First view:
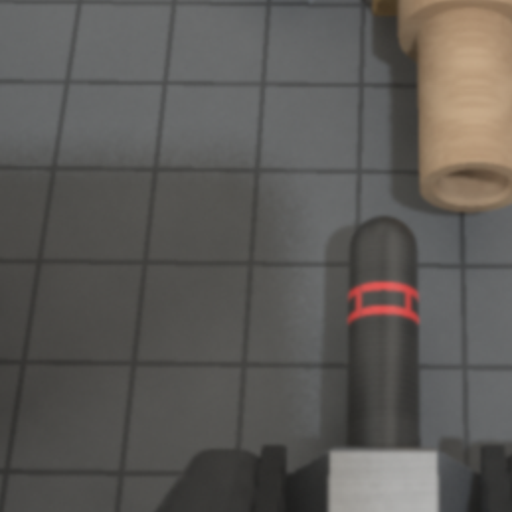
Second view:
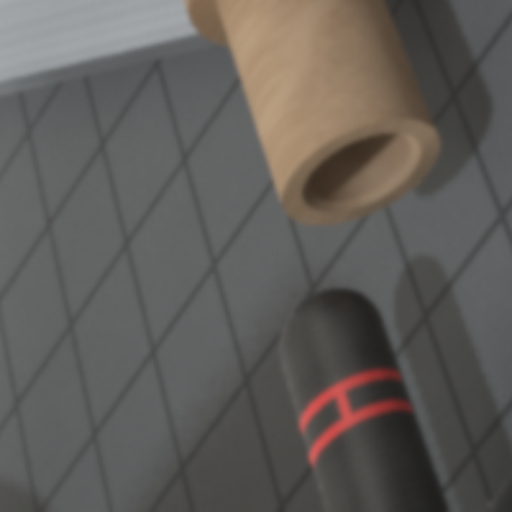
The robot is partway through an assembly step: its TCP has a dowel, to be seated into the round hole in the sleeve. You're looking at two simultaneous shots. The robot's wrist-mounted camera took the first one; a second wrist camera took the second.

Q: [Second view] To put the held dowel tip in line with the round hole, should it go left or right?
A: Right

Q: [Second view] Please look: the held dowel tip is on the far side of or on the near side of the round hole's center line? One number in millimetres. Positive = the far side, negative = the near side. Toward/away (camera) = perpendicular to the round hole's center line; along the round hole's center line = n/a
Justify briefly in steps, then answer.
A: The second view: tip at (319, 299), round hole at (362, 172)
The first view: tip at (383, 219), round hole at (473, 187)
Let g be the gap along the axis, d the offset away from the second view's camera, and s the offset to the right in the second view
s ≈ -5.1 mm
In the second view it looks 6.8 mm out along the axis: 0.84 g + 0.54 d + 0.01 s = 6.8
In the first view it looks -9.0 mm across the axis (right is positive): -0.84 d + 0.55 s = -9.0
Solving: g = 3.4 mm, d = 7.4 mm
So: +7.4

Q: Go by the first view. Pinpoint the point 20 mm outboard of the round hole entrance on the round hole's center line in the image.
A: (480, 378)

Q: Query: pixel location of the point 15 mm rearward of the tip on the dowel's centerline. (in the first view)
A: (383, 363)

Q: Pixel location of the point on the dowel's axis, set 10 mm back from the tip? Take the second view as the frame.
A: (360, 426)

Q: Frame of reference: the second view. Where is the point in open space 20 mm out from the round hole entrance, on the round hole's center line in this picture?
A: (454, 426)

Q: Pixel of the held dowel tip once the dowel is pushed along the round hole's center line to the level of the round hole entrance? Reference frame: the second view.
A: (306, 260)

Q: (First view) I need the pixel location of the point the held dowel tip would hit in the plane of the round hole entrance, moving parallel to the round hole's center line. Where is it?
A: (383, 189)
